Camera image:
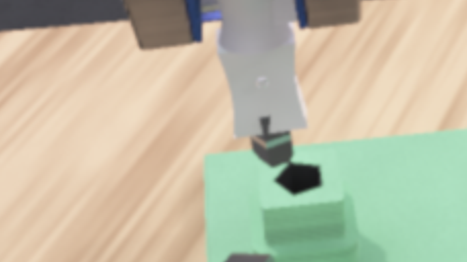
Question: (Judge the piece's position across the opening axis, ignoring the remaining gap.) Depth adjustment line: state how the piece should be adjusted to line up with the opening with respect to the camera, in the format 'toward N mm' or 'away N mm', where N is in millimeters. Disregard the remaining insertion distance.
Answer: away 4.1 mm
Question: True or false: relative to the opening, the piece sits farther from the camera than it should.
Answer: False
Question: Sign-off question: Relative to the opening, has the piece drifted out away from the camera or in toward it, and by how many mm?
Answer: In toward the camera, 4.1 mm
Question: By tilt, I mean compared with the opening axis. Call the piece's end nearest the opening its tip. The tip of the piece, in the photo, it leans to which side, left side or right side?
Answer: right
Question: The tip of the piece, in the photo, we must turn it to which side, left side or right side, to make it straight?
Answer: left
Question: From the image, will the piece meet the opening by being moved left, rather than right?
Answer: No
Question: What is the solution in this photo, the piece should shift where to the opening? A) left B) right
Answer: B
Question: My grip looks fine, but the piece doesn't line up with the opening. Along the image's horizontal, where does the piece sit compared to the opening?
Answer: To the left of it.
